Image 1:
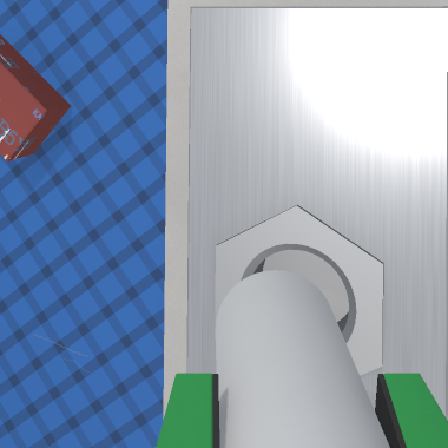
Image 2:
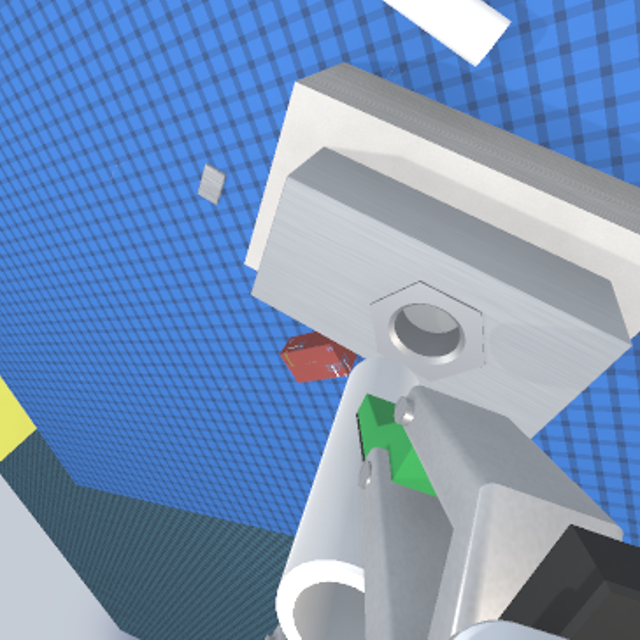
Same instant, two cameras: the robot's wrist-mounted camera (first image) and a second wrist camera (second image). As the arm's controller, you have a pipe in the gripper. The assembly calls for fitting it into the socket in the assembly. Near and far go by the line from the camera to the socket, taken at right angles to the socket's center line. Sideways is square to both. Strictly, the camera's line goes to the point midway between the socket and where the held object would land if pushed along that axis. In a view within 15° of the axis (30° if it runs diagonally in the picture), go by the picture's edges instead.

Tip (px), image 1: (275, 329)
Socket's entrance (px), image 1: (295, 303)
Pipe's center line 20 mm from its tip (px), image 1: (286, 383)
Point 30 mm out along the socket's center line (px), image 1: (267, 356)
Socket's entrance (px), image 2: (425, 334)
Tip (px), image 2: (383, 391)
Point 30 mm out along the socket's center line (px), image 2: (410, 393)
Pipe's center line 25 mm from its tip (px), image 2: (374, 443)
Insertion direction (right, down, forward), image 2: [0.38, -0.42, 0.82]
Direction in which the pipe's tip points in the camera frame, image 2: [0.25, -0.17, 0.95]
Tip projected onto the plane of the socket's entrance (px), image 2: (407, 317)
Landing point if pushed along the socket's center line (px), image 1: (309, 268)

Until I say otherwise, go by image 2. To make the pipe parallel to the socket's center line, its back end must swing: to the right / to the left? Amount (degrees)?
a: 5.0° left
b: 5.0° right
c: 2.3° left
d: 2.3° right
a

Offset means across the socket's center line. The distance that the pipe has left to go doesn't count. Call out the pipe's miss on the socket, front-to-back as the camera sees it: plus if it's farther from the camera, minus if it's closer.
-5 mm

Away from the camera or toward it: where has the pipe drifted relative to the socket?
Toward it

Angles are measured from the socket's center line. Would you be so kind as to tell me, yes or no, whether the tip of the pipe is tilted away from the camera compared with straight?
Yes

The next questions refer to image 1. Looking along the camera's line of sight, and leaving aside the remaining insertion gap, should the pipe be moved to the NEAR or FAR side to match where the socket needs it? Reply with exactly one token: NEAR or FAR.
FAR

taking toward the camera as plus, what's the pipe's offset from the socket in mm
+9 mm
